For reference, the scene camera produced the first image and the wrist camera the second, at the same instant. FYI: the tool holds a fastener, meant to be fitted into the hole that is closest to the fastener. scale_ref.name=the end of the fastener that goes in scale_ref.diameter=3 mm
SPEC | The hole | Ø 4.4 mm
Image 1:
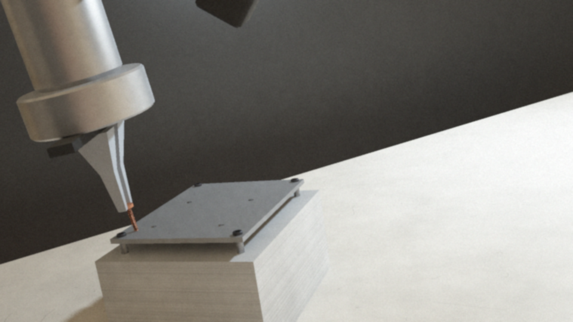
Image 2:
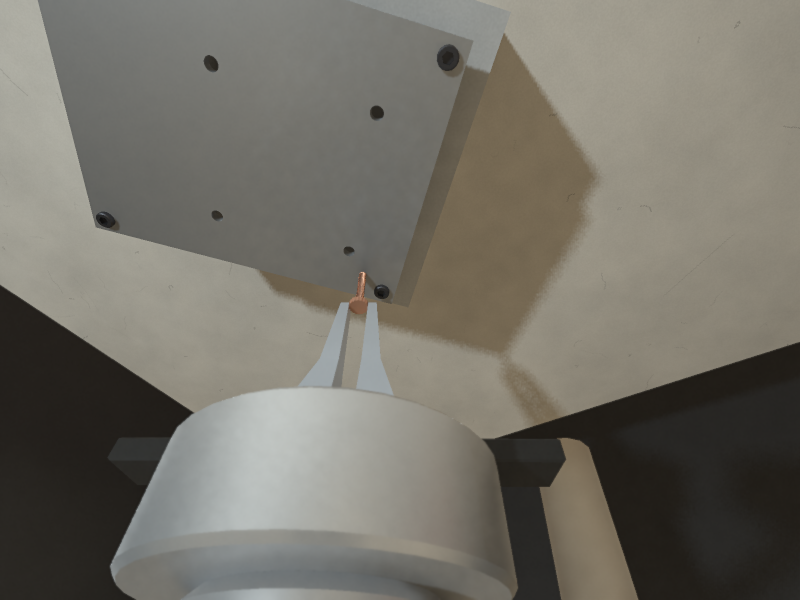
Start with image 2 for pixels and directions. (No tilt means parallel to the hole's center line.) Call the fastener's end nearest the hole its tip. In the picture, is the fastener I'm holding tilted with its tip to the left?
Yes
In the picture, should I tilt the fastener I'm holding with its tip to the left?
No
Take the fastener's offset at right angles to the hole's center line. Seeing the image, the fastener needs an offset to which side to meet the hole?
The left
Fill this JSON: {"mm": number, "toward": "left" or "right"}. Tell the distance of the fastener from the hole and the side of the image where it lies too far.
{"mm": 8.1, "toward": "right"}
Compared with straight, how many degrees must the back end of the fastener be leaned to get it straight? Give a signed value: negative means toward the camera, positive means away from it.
-3.6°
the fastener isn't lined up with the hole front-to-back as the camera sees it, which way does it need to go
forward, toward the camera
